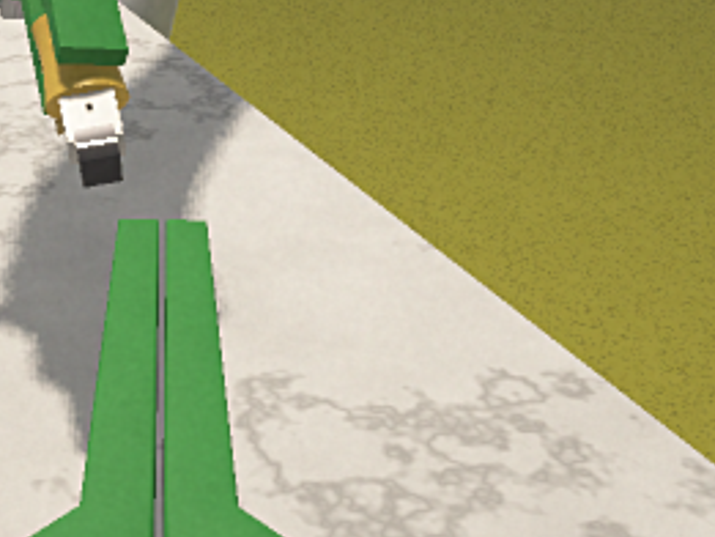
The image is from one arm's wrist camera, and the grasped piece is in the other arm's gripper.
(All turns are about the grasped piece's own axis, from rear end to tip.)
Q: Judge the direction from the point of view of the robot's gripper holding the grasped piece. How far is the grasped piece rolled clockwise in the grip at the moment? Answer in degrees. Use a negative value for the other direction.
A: 17
